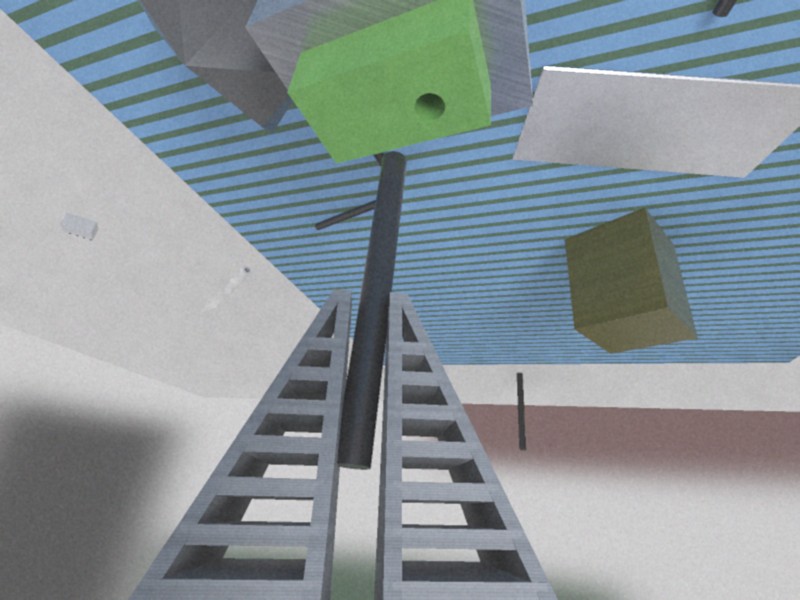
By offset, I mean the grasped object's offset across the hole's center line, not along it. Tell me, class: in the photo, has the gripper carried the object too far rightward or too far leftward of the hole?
It has carried it too far leftward.
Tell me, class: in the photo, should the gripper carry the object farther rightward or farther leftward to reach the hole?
It should carry it farther rightward.
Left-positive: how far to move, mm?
-6.9 mm
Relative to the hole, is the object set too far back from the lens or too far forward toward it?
Too far back from the lens, 3.4 mm.
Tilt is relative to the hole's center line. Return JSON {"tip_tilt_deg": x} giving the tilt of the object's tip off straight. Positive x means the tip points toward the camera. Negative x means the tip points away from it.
{"tip_tilt_deg": -2.9}
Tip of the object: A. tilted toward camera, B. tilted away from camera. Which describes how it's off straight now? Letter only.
B
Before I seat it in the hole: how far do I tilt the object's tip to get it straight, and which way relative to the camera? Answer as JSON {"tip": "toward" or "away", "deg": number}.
{"tip": "toward", "deg": 2.9}
